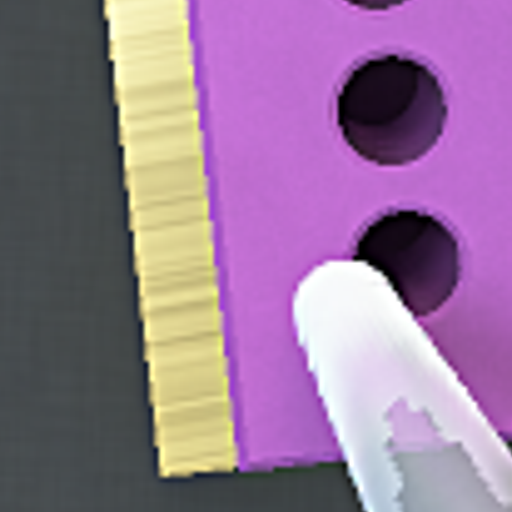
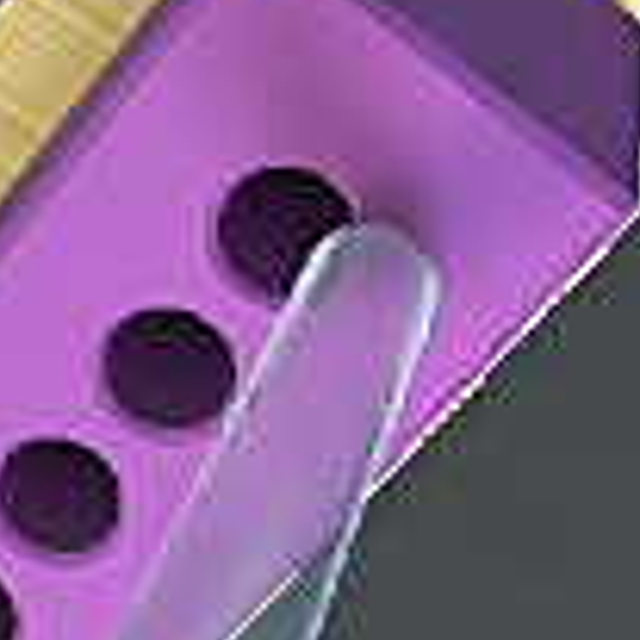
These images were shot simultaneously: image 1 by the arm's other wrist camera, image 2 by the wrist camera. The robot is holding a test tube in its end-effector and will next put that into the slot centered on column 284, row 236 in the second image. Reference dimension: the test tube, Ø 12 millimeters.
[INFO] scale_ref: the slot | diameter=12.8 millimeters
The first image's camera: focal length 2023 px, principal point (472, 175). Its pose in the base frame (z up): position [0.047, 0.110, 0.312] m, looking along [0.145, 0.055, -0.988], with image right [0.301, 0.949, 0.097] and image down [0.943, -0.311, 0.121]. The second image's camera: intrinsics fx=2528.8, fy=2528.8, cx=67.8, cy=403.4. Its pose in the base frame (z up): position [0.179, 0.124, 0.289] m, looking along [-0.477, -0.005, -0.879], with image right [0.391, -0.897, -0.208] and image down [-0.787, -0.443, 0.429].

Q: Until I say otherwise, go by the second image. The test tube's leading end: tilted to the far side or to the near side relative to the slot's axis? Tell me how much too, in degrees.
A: Far side, 1.2°
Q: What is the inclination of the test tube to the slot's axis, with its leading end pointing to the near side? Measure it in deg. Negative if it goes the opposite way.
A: -1.2
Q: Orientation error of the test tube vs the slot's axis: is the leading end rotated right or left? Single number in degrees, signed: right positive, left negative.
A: 3.4
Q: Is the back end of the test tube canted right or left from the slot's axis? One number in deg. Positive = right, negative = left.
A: -3.4
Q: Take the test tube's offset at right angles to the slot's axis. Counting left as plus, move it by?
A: 8.7 mm
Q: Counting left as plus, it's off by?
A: -8.7 mm
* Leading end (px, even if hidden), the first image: (344, 310)
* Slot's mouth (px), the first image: (407, 266)
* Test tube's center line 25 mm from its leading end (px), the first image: (367, 353)
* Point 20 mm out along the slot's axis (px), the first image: (419, 297)
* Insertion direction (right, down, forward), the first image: [-0.10, -0.12, 0.99]
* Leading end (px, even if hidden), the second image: (372, 284)
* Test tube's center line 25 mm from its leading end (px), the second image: (324, 394)
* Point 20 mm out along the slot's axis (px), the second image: (252, 325)
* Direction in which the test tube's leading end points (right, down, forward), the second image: [0.26, -0.39, 0.88]
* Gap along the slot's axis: 4.8 mm
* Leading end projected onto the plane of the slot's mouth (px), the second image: (377, 263)
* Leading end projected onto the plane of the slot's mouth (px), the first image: (342, 303)
